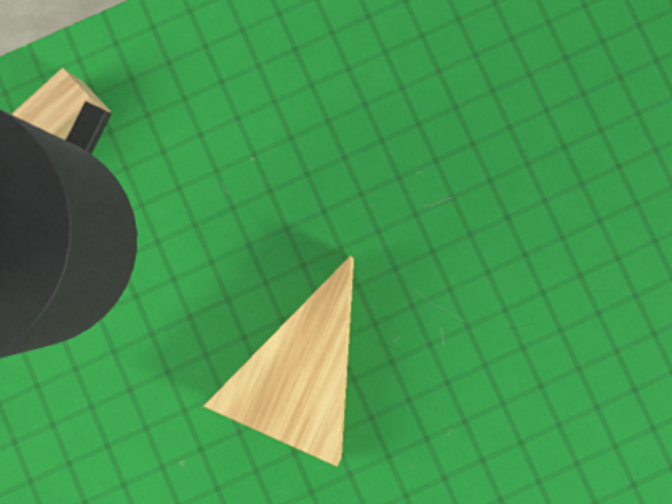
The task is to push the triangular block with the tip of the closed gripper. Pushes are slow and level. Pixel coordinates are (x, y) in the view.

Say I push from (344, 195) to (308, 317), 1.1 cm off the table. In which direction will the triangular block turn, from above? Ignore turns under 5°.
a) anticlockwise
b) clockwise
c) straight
b
